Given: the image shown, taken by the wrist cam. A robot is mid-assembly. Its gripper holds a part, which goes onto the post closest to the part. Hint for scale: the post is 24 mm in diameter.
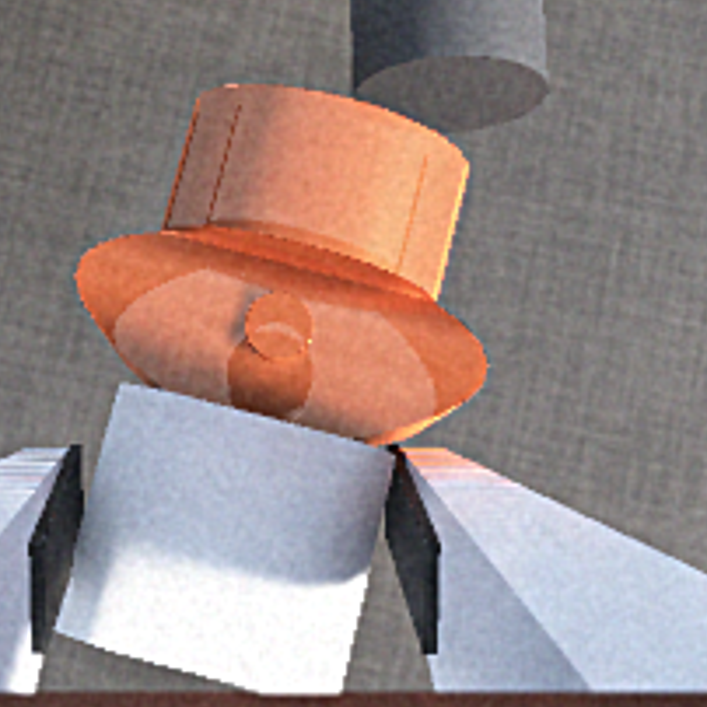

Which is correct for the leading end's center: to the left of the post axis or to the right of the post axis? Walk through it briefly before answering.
Leading end at (331, 138), post at (449, 96)
Gap along the axis ≈ 5.6 mm
Pushed straight on, it lands at (330, 95)
Its miss has a component of 118.7 px to the left
Scale that way ≈ 8.11 px/mm
Offset = 118.7 / 8.11 = 14.6 mm
Answer: left

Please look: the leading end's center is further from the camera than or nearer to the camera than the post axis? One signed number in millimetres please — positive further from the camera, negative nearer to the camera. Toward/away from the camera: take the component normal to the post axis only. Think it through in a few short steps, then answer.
Leading end at (331, 138), post at (449, 96)
Gap along the axis ≈ 5.6 mm
Pushed straight on, it lands at (330, 95)
Its miss has a component of 6.6 px nearer to the camera
Scale that way ≈ 3.22 px/mm
Offset = 6.6 / 3.22 = 2.0 mm
Answer: -2.0

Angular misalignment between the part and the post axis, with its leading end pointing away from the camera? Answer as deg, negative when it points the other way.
-4

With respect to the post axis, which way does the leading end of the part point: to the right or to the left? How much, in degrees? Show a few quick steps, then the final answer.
Leading end at (331, 138)
50 mm back along its center line: (227, 536)
If it were straight, that would be at (338, 548)
The difference has a component of 113.5 px to the left
At about 8.61 px/mm, that's 113.5 / 8.61 = 13.2 mm
Its rear end leans asin(13.2 / 50) = 15° that way, so its leading end points to the right
Answer: 15 degrees right

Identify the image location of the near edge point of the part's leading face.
(320, 90)

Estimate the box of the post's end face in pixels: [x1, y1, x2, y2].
[352, 55, 547, 132]

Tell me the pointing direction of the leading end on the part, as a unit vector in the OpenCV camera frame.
[0.25, -0.96, 0.15]
